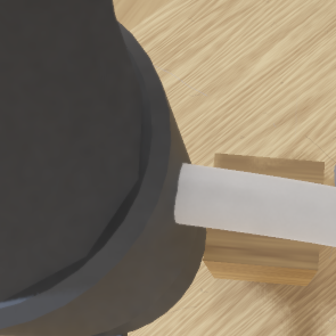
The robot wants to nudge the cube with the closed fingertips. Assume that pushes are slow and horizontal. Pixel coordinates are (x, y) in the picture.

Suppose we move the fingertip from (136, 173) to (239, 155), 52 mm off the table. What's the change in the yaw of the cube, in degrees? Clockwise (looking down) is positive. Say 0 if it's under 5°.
20
